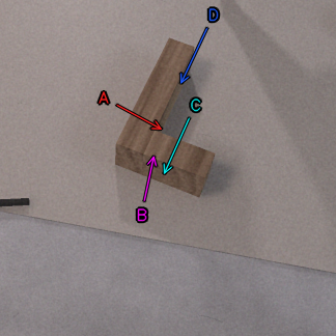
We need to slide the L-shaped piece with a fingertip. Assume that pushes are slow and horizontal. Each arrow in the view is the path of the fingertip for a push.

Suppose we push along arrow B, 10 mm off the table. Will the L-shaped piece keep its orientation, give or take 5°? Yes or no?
Yes
